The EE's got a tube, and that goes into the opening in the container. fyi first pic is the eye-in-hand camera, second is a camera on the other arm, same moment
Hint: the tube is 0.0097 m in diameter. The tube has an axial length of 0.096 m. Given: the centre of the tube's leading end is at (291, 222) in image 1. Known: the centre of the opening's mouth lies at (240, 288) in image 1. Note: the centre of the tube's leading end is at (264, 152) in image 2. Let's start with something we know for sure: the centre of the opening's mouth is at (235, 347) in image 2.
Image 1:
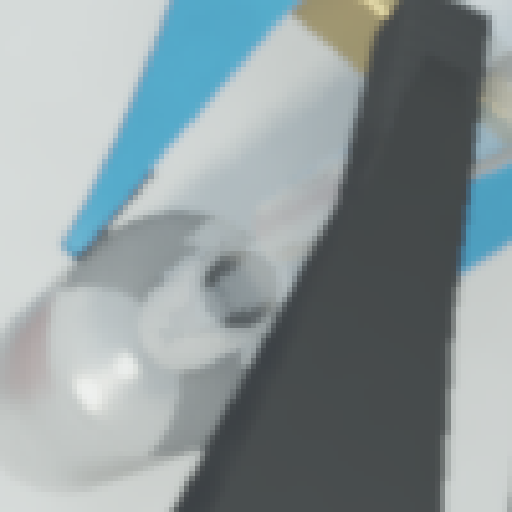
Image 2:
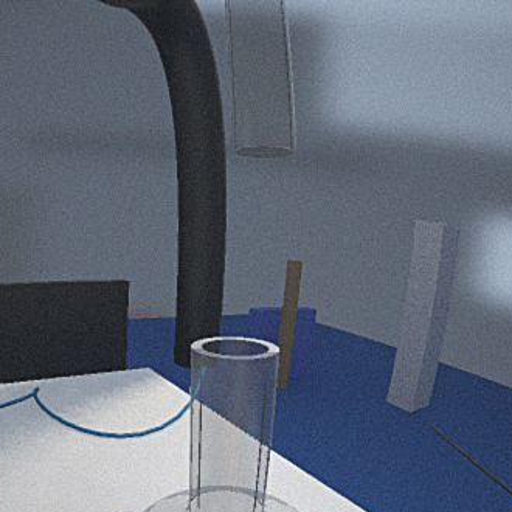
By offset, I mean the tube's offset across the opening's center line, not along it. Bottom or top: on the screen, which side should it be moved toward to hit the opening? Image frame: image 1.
bottom
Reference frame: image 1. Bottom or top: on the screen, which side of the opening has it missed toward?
top
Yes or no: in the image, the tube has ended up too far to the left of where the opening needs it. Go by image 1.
Yes
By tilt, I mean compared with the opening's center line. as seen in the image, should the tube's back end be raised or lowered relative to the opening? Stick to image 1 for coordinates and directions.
it should be raised.
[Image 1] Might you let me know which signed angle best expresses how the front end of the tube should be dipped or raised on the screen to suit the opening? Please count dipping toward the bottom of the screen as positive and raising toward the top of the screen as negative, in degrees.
+2°
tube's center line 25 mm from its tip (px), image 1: (359, 186)
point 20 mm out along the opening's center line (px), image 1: (281, 263)
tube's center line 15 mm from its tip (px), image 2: (259, 64)
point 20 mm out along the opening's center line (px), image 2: (239, 219)
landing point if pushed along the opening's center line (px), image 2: (257, 349)
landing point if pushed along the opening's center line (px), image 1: (228, 265)
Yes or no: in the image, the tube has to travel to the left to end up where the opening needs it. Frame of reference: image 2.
Yes
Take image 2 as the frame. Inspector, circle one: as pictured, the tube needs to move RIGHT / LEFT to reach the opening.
Left
